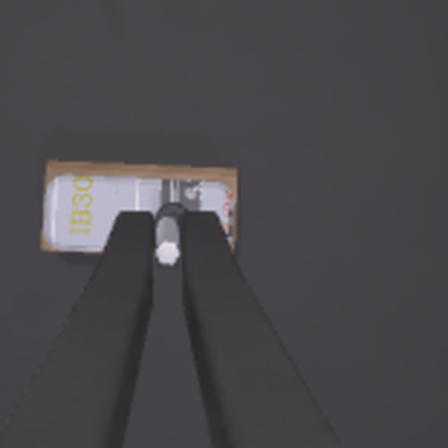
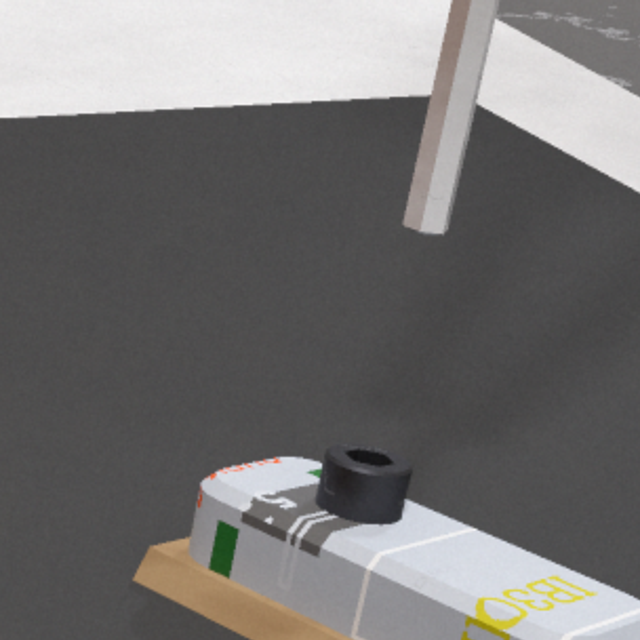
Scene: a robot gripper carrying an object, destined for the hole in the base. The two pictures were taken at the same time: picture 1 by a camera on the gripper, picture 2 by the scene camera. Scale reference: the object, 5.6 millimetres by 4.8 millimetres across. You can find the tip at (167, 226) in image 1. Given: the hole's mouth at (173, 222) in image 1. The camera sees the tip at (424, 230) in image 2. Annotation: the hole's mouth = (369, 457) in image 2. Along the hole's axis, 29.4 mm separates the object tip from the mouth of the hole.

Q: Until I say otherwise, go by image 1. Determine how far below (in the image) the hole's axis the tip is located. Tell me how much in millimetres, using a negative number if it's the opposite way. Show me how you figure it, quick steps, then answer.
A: Tip at (167, 226), hole at (173, 222)
Gap along the axis ≈ 29.4 mm
Pushed straight in, it lands at (167, 215)
Its miss has a component of 6.2 px up in the image
Scale that way ≈ 3.32 px/mm
Offset = 6.2 / 3.32 = 1.9 mm
Final answer: -1.9
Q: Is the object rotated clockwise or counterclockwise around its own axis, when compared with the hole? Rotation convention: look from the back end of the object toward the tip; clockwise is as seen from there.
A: Counterclockwise
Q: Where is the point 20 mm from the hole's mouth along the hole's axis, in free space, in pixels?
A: (173, 229)
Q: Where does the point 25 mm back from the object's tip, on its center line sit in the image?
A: (167, 237)
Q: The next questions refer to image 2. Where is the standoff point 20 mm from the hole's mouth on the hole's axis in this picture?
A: (404, 302)
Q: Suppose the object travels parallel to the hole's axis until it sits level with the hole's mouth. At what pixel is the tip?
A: (372, 464)
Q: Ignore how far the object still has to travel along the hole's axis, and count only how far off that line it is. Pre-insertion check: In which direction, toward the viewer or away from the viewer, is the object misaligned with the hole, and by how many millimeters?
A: Toward the viewer, 2.5 mm
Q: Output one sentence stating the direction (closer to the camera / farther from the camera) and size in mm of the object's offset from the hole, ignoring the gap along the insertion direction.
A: The object is 2.5 mm closer to the camera.
